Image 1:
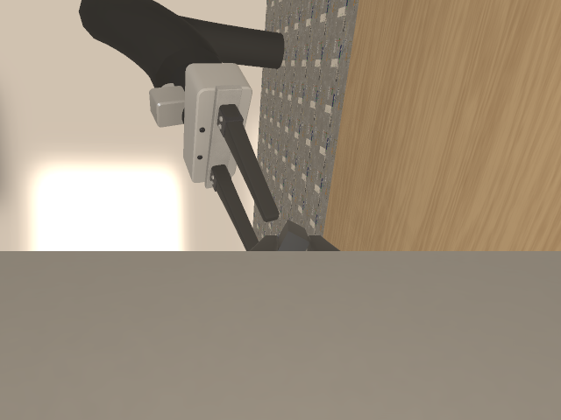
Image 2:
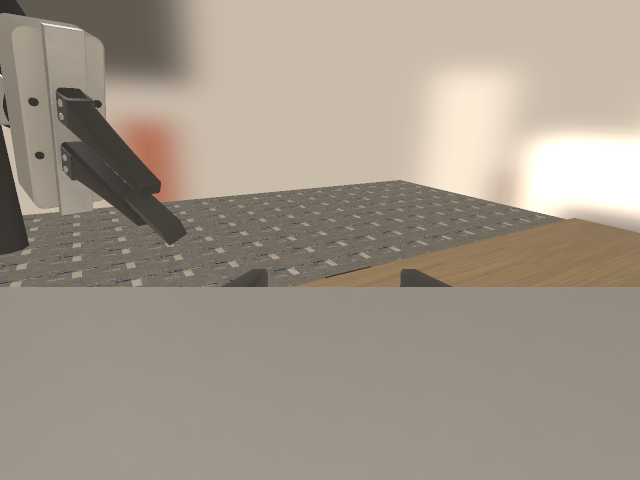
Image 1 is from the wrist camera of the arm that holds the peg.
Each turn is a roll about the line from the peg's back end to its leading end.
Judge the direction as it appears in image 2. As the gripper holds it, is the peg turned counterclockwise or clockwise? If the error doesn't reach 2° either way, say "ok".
Counterclockwise
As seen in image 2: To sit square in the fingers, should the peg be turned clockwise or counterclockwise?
Clockwise
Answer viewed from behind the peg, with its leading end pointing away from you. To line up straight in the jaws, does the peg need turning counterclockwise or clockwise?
Counterclockwise
